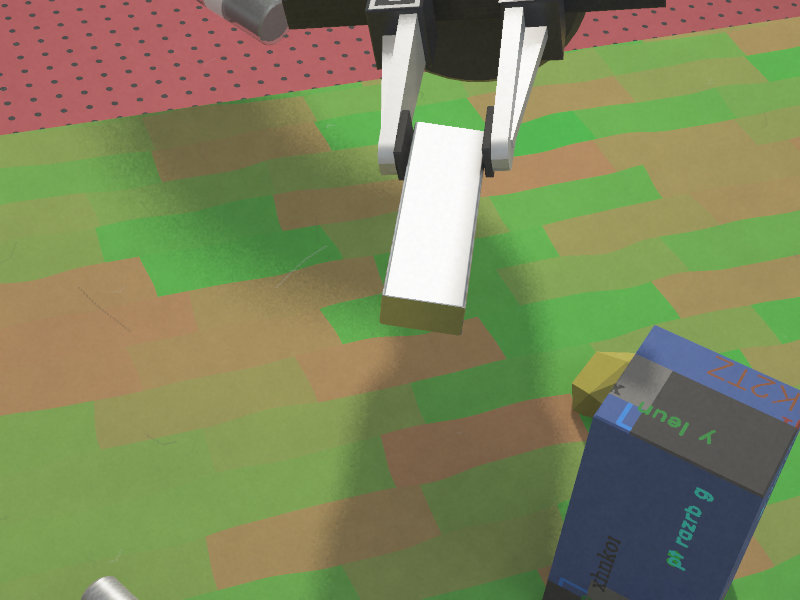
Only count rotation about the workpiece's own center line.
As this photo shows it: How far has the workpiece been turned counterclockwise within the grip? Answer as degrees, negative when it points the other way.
-14
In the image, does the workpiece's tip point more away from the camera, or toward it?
Toward
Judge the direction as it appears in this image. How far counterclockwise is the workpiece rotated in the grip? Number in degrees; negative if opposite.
-14
